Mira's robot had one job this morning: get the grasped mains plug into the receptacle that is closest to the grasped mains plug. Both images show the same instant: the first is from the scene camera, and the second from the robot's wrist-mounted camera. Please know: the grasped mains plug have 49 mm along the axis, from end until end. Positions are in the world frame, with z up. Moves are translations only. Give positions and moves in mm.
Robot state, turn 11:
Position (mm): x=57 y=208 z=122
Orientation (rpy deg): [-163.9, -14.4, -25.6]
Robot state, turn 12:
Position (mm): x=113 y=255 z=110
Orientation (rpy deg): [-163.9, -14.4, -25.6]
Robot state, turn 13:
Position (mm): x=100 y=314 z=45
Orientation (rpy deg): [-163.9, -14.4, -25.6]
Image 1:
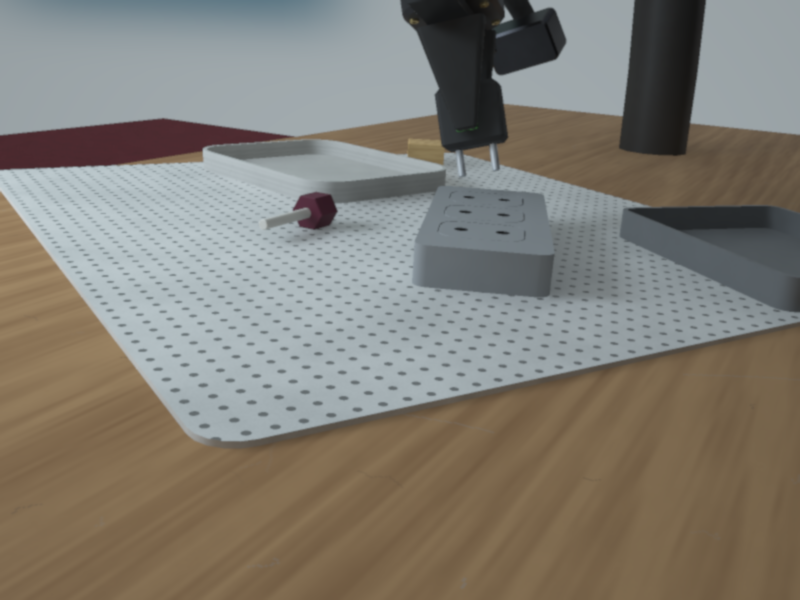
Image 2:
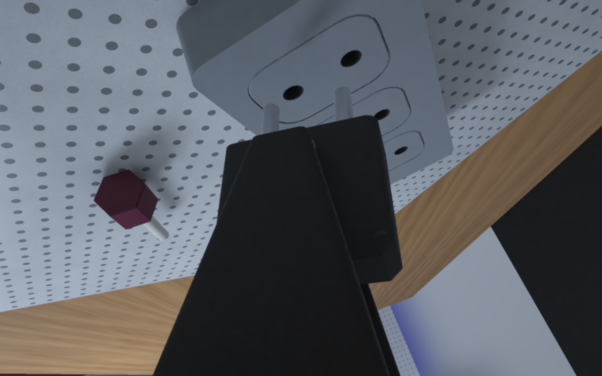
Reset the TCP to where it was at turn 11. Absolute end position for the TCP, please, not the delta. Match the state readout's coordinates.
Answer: x=57 y=208 z=122
